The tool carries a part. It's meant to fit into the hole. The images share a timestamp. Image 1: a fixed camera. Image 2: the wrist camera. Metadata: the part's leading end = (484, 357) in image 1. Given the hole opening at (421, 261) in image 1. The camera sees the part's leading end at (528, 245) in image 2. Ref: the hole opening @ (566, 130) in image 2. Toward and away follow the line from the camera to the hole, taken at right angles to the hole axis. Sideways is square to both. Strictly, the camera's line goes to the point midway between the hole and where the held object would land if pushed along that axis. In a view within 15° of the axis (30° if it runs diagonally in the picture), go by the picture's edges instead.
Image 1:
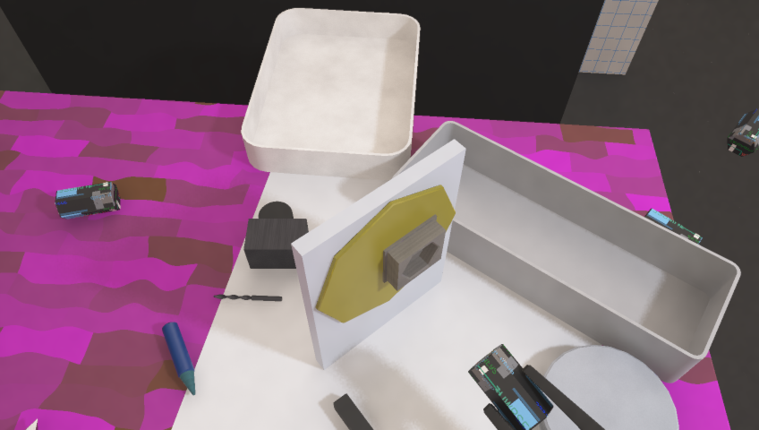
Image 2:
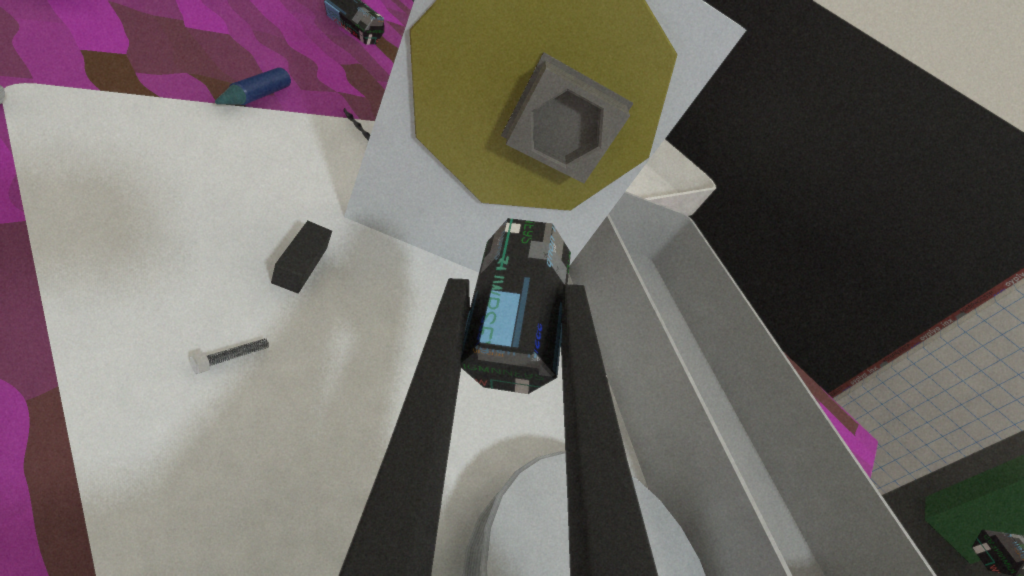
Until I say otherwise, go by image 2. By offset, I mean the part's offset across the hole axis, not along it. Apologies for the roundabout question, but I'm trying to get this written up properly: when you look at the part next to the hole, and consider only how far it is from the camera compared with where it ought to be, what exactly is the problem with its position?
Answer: It's too far from the camera

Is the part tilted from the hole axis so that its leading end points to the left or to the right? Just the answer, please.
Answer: right

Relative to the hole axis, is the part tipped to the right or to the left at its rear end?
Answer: left

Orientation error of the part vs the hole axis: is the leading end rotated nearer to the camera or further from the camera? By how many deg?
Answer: nearer, 11°
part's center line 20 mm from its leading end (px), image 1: (507, 385)
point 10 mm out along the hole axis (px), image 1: (431, 271)
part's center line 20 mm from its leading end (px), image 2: (519, 295)
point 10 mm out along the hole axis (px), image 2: (567, 140)
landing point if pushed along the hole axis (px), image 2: (531, 152)
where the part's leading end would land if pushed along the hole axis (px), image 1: (410, 280)
